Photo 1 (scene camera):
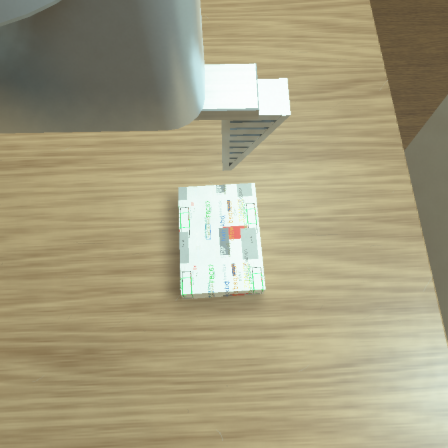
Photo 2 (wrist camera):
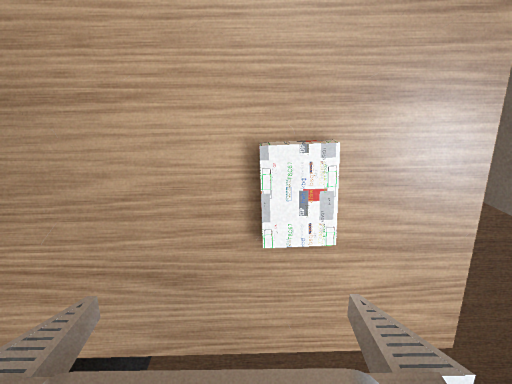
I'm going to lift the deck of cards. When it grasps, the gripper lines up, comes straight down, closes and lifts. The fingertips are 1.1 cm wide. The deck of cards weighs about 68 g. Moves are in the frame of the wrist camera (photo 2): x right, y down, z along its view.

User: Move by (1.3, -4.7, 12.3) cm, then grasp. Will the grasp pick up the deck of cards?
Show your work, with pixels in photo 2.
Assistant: Open fingertips: (188, 193) and (320, 193)
Their height above the table: 0.9 cm
Way in: a finger hits the deck of cards at (322, 203).
Answer: No

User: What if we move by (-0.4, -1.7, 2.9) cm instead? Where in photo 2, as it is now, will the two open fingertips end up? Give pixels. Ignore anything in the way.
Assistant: (117, 253) and (323, 253)

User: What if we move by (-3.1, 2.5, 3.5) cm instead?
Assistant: (72, 330) and (272, 328)

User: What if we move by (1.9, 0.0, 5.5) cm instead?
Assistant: (176, 274) and (354, 273)
